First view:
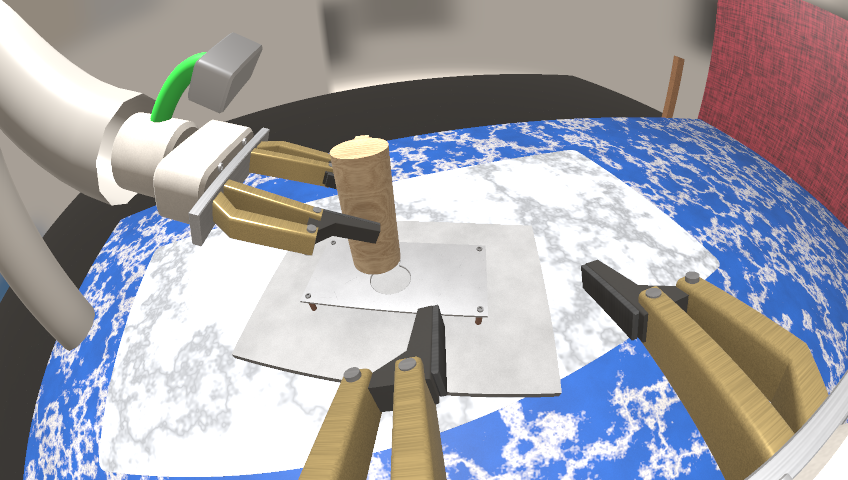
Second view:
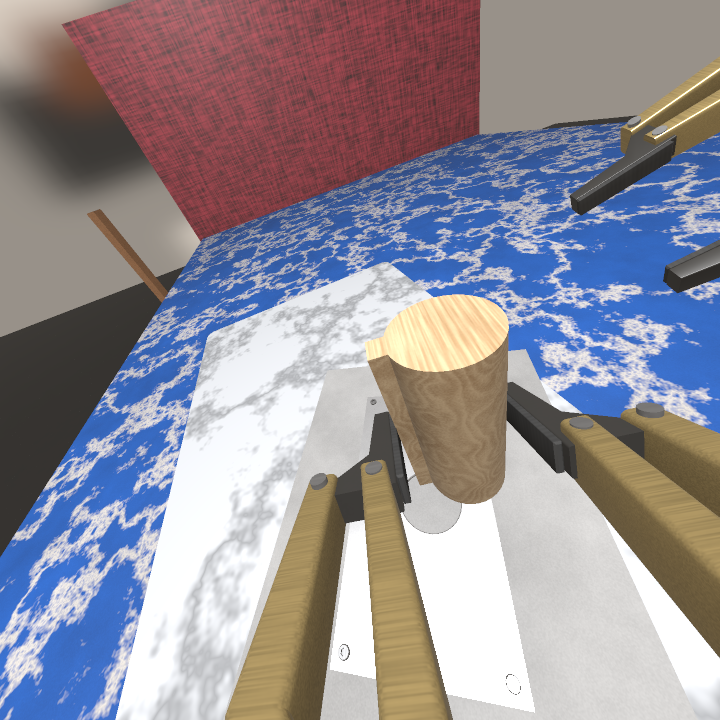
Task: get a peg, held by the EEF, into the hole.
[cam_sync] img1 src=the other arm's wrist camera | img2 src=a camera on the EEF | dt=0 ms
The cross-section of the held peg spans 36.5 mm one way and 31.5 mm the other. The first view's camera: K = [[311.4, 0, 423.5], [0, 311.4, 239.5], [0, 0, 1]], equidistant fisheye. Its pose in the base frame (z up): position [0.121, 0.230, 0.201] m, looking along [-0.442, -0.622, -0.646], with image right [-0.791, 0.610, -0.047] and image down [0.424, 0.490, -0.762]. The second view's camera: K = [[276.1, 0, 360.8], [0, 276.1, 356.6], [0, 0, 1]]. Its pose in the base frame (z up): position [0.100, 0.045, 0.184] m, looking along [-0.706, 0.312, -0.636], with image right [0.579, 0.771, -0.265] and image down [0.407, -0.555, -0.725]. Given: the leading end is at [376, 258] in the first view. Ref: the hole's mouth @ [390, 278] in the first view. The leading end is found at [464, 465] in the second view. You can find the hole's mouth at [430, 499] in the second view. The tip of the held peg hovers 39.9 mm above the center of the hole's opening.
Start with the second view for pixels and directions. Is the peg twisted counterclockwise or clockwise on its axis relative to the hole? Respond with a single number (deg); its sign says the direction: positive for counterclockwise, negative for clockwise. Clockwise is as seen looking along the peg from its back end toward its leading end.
+12

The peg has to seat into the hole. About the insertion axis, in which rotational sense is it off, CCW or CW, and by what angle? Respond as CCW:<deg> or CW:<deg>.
CCW:12

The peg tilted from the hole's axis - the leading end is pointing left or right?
Right
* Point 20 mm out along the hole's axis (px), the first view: [387, 260]
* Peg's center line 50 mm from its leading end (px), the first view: [365, 190]
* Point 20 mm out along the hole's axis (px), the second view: [425, 483]
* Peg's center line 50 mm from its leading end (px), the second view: [451, 392]
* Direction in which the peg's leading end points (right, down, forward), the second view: [0.31, 0.72, 0.62]
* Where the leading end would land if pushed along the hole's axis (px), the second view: [466, 501]
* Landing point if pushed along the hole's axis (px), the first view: [385, 296]

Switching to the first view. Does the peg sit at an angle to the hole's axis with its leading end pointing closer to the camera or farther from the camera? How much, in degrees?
Closer, 3°

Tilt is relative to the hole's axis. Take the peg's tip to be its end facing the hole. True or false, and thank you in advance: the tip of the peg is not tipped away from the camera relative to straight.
True
